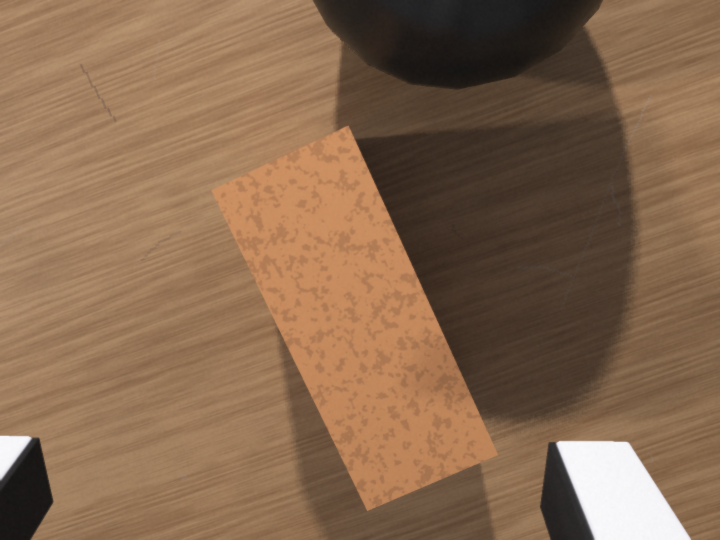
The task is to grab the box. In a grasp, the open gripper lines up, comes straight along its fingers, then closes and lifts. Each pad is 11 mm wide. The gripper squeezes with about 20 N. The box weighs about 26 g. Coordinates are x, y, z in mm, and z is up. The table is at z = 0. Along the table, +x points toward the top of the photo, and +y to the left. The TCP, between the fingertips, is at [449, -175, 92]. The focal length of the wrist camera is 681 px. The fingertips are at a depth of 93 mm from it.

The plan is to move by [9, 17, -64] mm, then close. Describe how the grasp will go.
A finger hits the box on the way in.

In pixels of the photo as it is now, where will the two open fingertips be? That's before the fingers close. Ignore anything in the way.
[99, 314] and [397, 316]

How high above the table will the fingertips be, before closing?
28 mm

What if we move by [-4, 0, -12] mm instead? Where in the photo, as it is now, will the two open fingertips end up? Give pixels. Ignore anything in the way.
[86, 461] and [522, 466]

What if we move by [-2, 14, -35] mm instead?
[62, 400] and [423, 403]

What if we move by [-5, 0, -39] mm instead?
[143, 409] and [491, 412]

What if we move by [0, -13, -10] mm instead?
[162, 442] and [610, 446]

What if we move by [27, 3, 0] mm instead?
[8, 275] and [525, 278]
